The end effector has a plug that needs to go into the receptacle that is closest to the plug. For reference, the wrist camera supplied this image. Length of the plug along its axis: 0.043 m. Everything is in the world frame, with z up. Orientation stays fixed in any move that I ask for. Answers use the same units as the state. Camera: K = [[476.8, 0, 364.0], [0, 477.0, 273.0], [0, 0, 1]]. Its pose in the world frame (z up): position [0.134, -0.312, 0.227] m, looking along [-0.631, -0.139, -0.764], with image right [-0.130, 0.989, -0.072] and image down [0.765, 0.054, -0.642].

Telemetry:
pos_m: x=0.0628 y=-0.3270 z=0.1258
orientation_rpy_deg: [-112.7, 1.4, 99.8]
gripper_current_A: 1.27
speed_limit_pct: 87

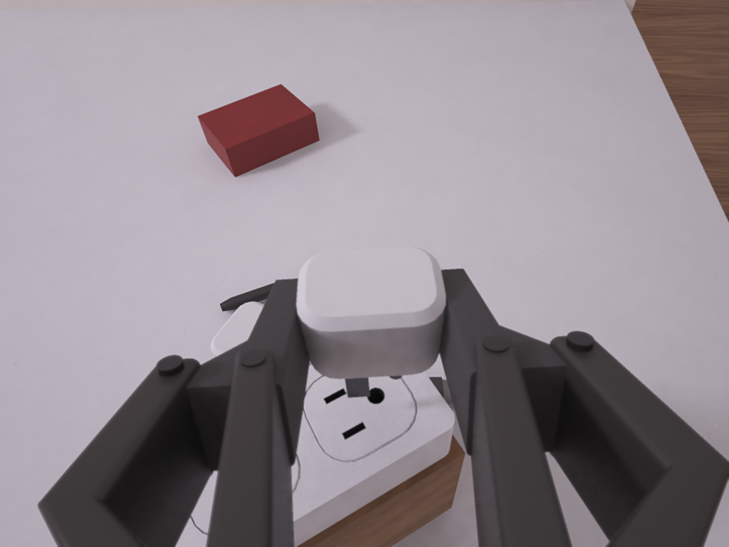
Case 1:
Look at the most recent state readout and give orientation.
[-112.7, 1.4, 99.8]
